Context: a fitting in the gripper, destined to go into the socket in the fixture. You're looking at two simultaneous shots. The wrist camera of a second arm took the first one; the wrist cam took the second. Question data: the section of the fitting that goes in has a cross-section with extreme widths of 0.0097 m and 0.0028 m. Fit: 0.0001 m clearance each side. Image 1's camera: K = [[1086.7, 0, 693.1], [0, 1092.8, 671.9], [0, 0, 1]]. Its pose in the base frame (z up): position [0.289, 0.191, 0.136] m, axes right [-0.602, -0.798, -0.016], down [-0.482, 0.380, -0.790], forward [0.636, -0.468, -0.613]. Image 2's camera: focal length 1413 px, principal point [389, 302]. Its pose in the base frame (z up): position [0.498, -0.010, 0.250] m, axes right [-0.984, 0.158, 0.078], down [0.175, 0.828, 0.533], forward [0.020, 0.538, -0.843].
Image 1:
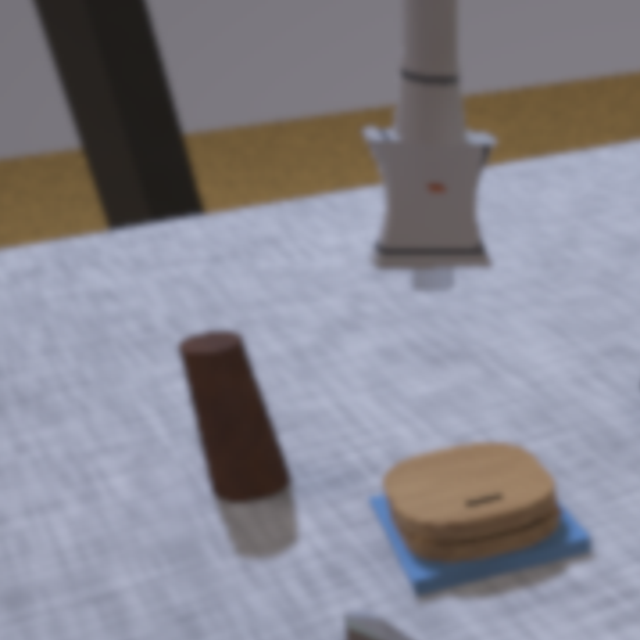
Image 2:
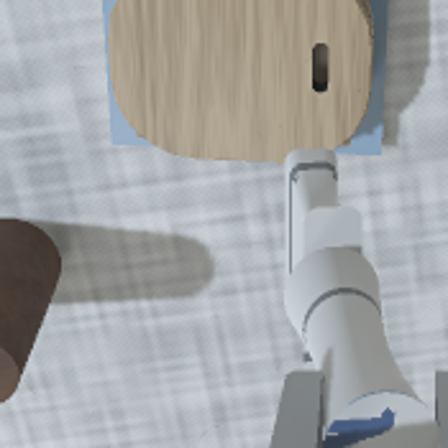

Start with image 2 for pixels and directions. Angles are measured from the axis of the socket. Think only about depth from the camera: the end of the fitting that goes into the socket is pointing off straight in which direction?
Away from the camera
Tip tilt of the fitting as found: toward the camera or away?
As found, the tip is tilted 8.6° away from the camera.
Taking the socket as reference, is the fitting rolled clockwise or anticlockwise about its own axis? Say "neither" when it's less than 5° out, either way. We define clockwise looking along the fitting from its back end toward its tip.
neither
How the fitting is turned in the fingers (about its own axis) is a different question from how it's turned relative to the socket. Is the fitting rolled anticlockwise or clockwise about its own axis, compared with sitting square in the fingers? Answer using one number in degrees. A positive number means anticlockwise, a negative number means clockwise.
-1.4
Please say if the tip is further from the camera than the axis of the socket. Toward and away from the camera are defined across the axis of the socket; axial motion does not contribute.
Yes
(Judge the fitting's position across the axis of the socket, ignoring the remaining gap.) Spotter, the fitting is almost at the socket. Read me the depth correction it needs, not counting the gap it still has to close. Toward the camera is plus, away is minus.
+3.6 mm
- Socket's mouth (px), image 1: [484, 500]
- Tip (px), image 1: [431, 288]
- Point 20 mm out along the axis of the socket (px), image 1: [470, 421]
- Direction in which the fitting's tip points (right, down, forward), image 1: [-0.14, 0.77, 0.62]
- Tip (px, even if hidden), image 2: [306, 216]
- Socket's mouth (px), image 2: [320, 67]
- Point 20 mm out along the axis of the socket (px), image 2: [315, 112]
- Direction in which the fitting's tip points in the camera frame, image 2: [-0.17, -0.41, 0.90]
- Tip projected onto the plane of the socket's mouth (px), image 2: [320, 85]
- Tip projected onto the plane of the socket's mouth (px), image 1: [469, 503]
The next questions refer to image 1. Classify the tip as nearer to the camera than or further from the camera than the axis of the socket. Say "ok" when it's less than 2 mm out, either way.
ok
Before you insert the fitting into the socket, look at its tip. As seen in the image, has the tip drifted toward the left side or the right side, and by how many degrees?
The left side, 9.5 degrees
